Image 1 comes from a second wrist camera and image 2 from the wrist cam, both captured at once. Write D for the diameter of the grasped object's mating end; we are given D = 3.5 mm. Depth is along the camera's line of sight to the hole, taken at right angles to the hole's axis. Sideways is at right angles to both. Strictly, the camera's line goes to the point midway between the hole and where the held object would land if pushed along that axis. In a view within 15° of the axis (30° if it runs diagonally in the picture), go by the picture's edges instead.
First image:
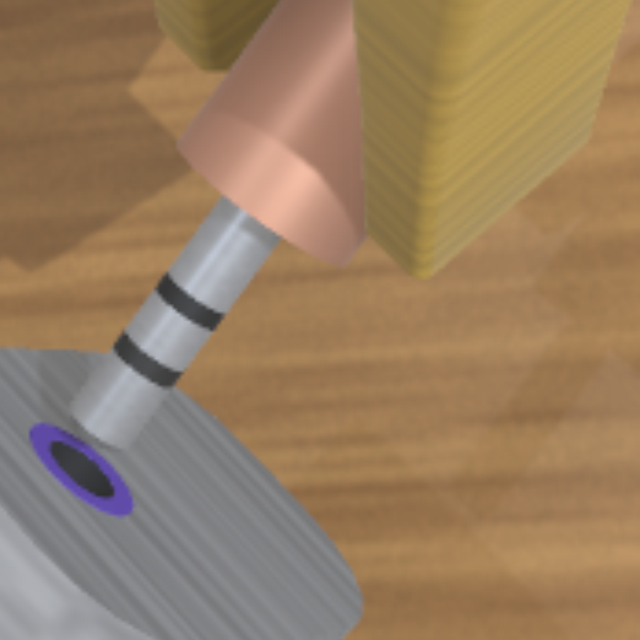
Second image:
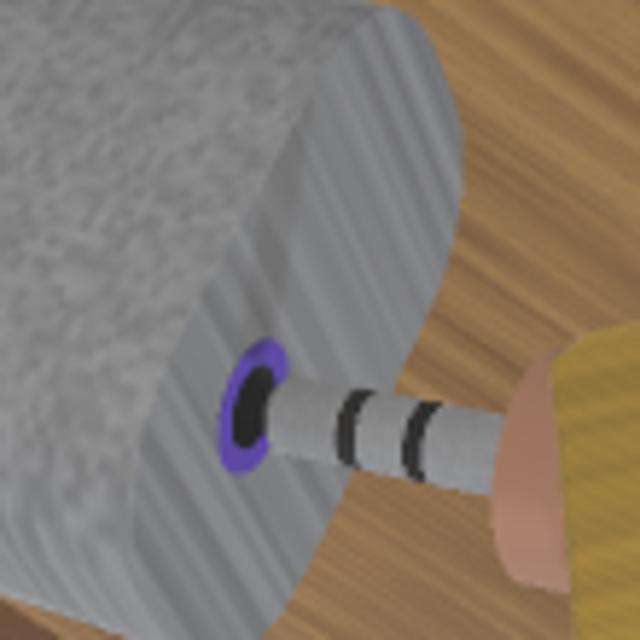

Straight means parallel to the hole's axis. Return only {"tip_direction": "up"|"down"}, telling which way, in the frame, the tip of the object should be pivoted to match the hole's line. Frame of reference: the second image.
{"tip_direction": "up"}
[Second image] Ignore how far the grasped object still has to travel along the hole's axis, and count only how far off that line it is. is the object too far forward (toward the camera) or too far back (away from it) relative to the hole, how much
too far forward, 1 mm
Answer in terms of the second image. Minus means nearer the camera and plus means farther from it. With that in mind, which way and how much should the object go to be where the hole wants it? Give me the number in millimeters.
+1 mm
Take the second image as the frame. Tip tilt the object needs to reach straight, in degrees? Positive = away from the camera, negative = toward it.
-4°
